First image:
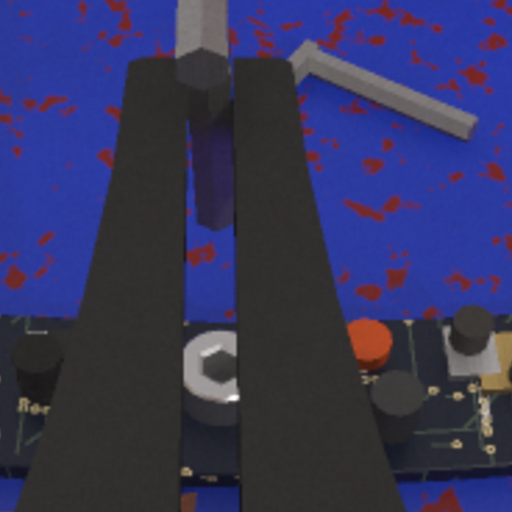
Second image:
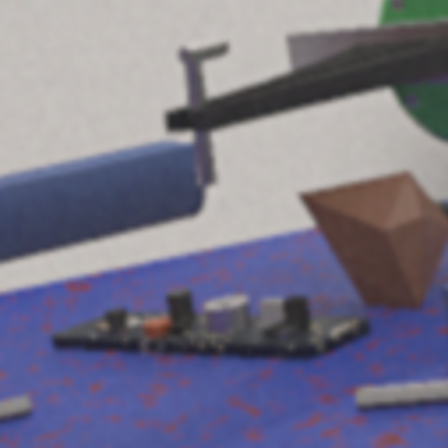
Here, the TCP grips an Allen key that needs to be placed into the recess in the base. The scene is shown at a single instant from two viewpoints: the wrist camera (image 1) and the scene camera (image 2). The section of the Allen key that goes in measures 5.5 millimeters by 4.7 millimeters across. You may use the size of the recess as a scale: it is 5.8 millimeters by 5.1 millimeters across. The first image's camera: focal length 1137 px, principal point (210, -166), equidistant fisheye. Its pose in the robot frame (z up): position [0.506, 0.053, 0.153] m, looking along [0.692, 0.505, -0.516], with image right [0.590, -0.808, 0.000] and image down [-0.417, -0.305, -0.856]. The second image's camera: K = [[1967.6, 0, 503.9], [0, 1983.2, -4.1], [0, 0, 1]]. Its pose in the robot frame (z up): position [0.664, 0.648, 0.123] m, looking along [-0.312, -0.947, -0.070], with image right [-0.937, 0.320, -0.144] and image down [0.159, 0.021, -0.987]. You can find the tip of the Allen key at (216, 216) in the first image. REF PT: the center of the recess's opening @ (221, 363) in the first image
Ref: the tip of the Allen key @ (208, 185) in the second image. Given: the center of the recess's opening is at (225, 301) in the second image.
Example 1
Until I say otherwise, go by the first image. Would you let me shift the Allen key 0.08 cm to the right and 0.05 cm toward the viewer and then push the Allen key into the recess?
No. Tilt the Allen key's upper end 2° to the right, pivoting on its lower end. Then make that move, and guide it straight in.
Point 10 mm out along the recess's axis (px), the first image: (221, 325)
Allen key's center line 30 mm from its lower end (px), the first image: (205, 31)
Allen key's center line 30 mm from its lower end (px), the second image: (194, 77)
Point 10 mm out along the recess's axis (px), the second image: (220, 266)
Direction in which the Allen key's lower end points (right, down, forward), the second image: [0.11, 0.99, 0.10]
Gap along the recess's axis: 3.31 cm
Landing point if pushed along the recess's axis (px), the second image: (226, 302)
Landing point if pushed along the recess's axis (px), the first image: (215, 360)
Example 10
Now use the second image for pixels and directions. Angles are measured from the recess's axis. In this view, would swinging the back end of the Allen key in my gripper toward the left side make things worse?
No
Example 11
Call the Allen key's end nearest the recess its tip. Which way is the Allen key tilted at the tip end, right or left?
Left
